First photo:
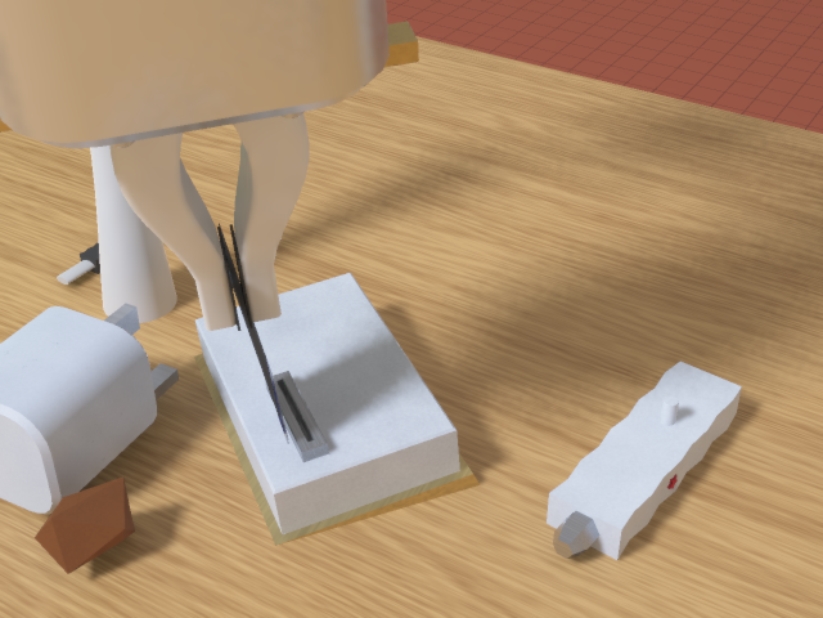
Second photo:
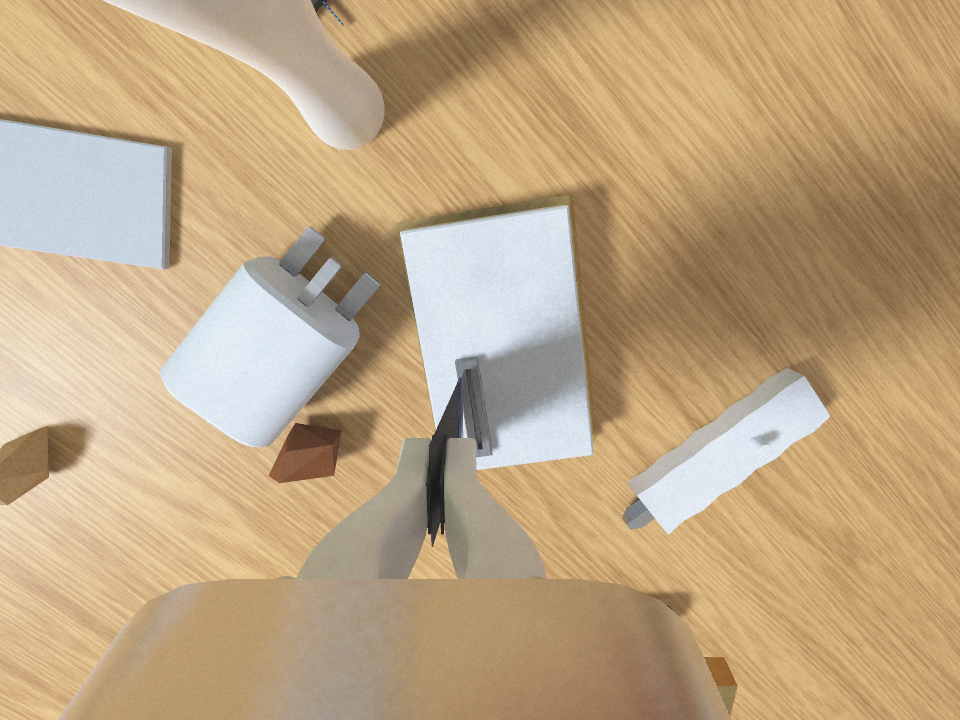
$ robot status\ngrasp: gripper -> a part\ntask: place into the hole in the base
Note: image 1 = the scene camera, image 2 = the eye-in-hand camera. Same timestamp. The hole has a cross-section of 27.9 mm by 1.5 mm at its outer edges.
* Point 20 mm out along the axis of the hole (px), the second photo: (473, 434)

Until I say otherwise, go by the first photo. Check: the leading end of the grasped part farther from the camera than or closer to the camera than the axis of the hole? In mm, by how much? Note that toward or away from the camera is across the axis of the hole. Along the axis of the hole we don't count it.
Closer, 0.5 mm
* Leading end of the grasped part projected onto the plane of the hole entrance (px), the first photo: (281, 412)

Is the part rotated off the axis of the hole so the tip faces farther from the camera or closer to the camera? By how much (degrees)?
Farther, 1 degree

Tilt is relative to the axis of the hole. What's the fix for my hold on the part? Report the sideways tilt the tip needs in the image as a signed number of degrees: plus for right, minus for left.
-6°

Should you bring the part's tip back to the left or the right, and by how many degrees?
The left, 6°
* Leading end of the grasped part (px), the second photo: (462, 412)
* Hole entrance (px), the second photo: (474, 410)
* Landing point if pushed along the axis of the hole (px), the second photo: (462, 411)
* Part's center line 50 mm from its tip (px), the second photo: (434, 488)

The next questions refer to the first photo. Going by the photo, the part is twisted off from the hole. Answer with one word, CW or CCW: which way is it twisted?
CW

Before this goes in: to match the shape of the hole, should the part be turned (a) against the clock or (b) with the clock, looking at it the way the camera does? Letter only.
a

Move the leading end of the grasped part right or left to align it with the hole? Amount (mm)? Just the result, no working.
Right, 3.8 mm

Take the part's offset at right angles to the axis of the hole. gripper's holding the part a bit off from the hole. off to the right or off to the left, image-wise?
to the left
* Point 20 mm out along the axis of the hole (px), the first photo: (283, 352)
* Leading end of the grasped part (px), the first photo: (280, 410)
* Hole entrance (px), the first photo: (294, 408)

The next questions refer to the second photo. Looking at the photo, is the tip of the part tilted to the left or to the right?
To the right.

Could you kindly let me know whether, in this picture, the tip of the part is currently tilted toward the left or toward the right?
The tip is tilted toward the right.
